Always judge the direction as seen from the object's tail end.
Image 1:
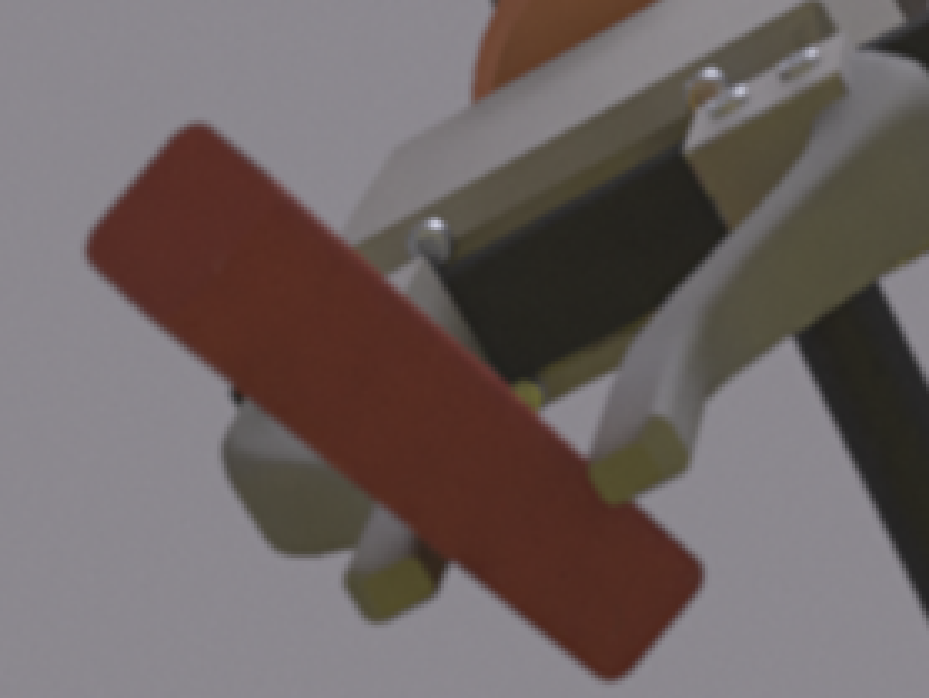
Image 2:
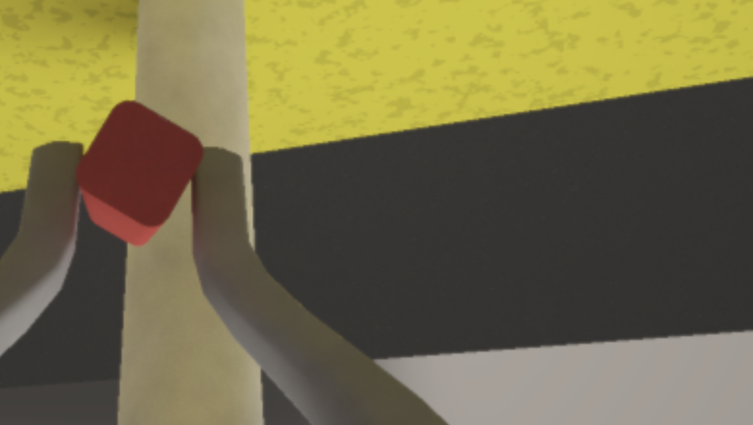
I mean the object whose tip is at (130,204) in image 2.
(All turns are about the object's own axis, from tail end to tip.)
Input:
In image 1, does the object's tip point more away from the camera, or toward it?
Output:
toward
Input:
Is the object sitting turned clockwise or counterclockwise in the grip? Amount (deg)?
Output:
clockwise, 28°
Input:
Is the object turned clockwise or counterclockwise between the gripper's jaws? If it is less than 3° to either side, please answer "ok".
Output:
clockwise
